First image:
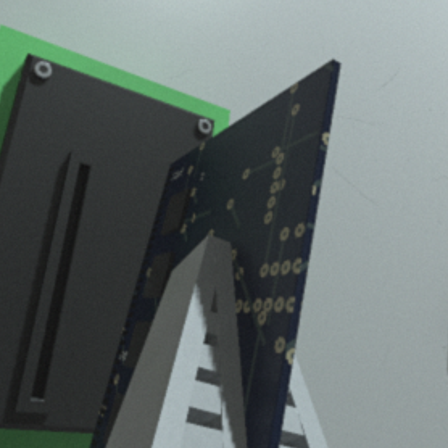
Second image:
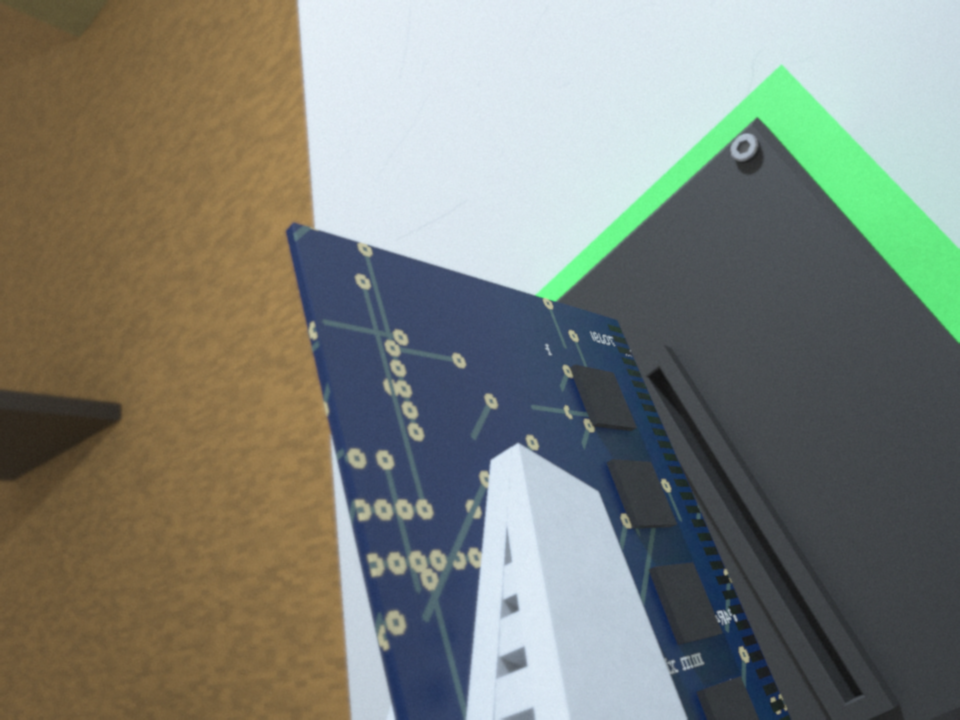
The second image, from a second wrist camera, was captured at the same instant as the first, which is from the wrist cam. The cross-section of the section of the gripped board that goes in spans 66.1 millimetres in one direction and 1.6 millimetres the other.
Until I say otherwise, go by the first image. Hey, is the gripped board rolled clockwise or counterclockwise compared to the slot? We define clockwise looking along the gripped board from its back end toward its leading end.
clockwise
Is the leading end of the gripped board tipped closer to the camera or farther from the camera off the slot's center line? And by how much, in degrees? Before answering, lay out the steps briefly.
If it were straight, the gripped board would be seen about 23° from end-on
It's seen about 20° from end-on
Its back end leans 23 - 20 = 3° closer to the camera, so its leading end points farther from the camera
So: farther, 3 degrees
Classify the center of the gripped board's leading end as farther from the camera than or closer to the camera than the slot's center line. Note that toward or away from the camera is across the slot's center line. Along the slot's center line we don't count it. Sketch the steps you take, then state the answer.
The first image: leading end at [136, 293], slot at [63, 273]
The second image: leading end at [698, 517], slot at [741, 516]
Let g be the gap along the axis, d the offset away from the first image's camera, and s the offset downward in the first image
s ≈ 7.6 mm
In the first image it looks 15.1 mm out along the axis: 0.26 g + 0.96 d - 0.09 s = 15.1
In the second image it looks 5.7 mm out along the axis: 0.39 g - 0.61 d - 0.69 s = 5.7
Solving: g = 37.8 mm, d = 6.2 mm
So: farther
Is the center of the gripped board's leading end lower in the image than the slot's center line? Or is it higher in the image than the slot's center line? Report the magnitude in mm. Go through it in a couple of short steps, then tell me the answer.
Leading end at [136, 293], slot at [63, 273]
Gap along the axis ≈ 38.0 mm
Pushed straight in, it lands at [86, 297]
Its miss has a component of 26.5 px down in the image
Scale that way ≈ 3.48 px/mm
Offset = 26.5 / 3.48 = 7.6 mm
So: lower, 7.6 mm
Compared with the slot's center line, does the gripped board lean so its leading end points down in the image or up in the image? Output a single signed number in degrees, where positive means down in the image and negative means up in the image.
1
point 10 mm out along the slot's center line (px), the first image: [72, 271]
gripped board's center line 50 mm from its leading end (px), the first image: [257, 281]
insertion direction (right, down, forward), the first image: [-0.47, 0.22, 0.86]
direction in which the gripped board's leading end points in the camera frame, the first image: [-0.43, 0.23, 0.87]
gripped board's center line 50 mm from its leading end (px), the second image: [442, 523]
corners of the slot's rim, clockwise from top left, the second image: [646, 376], [658, 367], [862, 695], [844, 703]
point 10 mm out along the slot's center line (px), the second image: [717, 515]
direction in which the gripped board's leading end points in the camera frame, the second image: [0.69, 0.13, 0.71]
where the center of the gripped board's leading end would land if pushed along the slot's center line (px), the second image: [795, 519]
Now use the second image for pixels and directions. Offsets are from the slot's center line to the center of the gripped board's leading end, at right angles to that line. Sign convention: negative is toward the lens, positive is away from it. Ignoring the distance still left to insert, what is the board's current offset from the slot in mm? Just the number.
-9.9
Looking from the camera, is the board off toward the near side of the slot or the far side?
Near side
